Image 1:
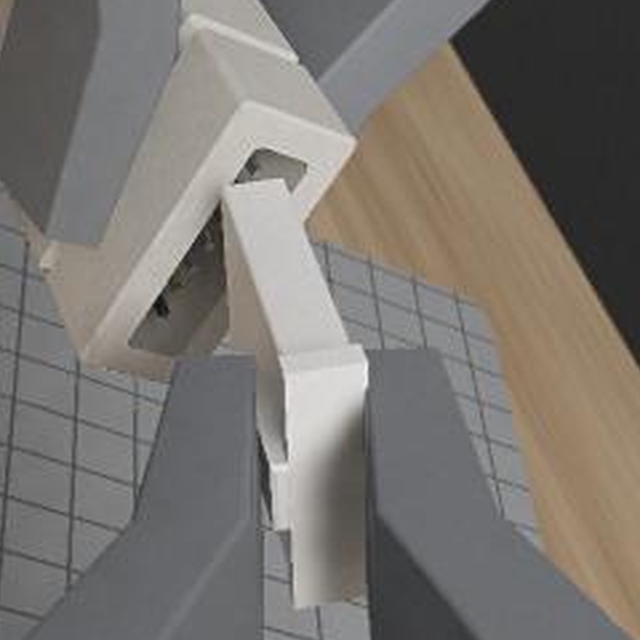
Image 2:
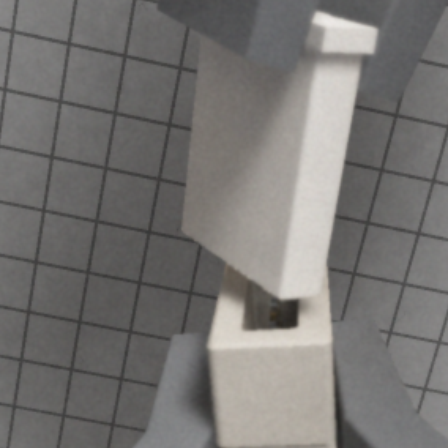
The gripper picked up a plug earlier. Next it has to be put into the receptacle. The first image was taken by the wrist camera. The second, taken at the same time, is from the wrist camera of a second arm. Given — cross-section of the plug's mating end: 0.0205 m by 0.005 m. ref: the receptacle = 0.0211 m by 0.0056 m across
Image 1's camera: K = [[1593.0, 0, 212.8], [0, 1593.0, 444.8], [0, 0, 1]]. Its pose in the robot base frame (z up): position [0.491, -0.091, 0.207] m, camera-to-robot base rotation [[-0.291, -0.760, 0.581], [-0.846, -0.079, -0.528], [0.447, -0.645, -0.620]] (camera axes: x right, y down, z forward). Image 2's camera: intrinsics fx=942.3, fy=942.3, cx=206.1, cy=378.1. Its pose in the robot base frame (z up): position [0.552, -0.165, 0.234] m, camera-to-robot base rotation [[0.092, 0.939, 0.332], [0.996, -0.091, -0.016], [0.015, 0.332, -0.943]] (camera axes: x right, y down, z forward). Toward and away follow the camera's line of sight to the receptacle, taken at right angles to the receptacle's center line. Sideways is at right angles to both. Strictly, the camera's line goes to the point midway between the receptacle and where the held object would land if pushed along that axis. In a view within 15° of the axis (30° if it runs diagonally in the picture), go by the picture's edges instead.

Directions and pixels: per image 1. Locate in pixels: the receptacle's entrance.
(215, 257)

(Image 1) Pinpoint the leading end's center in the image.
(257, 289)

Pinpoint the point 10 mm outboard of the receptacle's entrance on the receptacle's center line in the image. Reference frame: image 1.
(259, 337)

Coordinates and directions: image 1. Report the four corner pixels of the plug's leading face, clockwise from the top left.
(219, 185), (283, 175), (291, 383), (234, 392)

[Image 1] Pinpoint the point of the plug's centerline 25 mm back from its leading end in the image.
(328, 492)

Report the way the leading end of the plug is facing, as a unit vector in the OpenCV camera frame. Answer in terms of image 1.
[-0.18, -0.64, 0.75]

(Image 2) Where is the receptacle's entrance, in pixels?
(272, 291)

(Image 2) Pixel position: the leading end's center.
(246, 262)

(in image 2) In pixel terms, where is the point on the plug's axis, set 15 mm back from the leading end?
(265, 117)

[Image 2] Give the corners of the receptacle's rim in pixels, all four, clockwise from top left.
(251, 261), (299, 258), (298, 328), (240, 331)

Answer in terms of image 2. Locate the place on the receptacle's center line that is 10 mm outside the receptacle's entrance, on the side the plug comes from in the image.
(266, 199)

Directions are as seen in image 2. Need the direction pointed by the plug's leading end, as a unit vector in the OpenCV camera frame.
[-0.11, 0.89, 0.45]

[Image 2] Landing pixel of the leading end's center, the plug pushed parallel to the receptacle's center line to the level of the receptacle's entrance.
(248, 294)

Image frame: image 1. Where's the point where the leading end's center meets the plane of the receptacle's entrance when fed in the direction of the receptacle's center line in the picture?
(242, 262)

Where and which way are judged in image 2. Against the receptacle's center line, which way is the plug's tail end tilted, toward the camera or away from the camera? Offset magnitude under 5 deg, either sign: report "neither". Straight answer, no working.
neither

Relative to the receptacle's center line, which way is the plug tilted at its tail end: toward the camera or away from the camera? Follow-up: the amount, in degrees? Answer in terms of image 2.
toward, 1.4 deg

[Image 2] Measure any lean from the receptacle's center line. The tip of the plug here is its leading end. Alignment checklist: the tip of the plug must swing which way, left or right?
right

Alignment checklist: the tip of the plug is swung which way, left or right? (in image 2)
left

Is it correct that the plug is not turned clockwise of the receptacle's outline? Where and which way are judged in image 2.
Yes

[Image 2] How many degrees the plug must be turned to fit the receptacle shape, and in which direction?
34.8° clockwise
